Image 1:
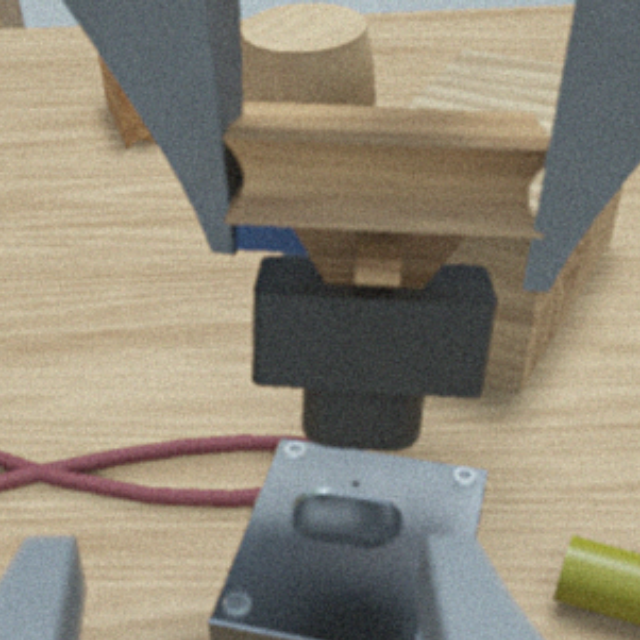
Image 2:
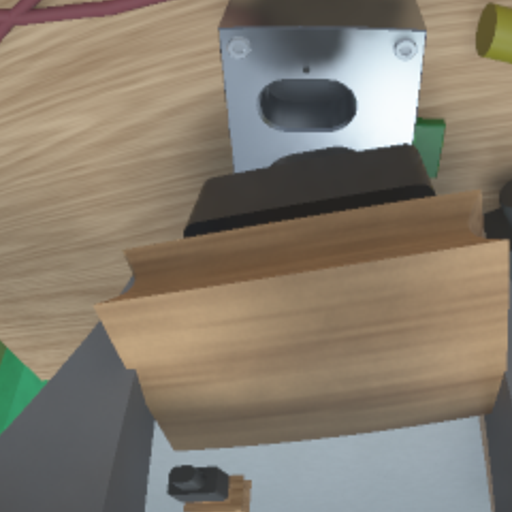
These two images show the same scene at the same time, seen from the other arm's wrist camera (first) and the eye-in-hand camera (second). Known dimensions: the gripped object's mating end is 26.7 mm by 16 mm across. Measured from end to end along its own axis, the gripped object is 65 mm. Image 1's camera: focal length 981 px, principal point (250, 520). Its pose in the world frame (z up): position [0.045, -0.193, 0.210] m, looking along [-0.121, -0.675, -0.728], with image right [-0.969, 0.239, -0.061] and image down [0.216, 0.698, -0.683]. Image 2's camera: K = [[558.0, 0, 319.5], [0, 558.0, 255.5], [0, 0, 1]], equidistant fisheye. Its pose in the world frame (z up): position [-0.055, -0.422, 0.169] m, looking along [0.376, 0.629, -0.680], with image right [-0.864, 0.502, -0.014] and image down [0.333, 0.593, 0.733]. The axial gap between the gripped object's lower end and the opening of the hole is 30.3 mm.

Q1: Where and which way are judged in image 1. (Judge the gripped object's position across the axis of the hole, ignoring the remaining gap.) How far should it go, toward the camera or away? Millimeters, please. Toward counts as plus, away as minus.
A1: -2.7 mm
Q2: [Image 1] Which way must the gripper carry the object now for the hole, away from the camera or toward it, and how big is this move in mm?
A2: Away from the camera, 2.7 mm.
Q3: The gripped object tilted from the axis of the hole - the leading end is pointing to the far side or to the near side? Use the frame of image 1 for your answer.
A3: near side
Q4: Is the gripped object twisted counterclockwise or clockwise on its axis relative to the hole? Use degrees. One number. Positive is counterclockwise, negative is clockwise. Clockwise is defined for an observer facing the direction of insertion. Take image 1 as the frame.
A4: +11
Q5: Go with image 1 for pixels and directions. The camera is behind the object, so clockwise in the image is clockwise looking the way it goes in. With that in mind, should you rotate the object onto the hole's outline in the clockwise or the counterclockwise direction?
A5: Rotate it in the clockwise direction.
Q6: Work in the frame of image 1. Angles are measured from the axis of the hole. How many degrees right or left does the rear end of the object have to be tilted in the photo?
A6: 3° left.
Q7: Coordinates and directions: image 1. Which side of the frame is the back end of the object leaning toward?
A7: Right
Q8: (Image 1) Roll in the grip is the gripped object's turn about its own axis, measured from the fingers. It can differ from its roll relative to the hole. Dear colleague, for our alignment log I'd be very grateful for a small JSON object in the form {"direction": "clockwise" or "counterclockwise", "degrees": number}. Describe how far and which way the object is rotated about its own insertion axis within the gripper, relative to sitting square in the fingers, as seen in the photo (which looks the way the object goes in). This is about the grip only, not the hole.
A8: {"direction": "counterclockwise", "degrees": 11}
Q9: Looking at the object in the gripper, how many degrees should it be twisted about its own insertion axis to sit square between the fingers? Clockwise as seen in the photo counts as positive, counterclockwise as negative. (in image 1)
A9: 11°
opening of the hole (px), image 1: (345, 517)
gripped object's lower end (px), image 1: (360, 433)
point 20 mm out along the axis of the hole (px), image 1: (346, 458)
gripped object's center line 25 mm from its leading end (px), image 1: (369, 328)
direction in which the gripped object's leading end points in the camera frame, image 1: [-0.02, 0.84, 0.55]
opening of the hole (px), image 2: (306, 106)
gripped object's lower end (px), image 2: (317, 178)
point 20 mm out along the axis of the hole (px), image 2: (304, 147)
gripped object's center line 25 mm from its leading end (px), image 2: (316, 229)
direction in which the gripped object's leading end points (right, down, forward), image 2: [0.00, -0.54, 0.84]
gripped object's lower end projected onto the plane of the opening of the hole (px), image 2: (319, 112)
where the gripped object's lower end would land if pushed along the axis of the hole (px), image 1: (357, 525)
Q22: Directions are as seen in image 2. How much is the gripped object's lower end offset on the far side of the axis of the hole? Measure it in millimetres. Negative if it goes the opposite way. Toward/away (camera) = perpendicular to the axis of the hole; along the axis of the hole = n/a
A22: +1.9
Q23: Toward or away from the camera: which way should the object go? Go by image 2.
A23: Toward the camera
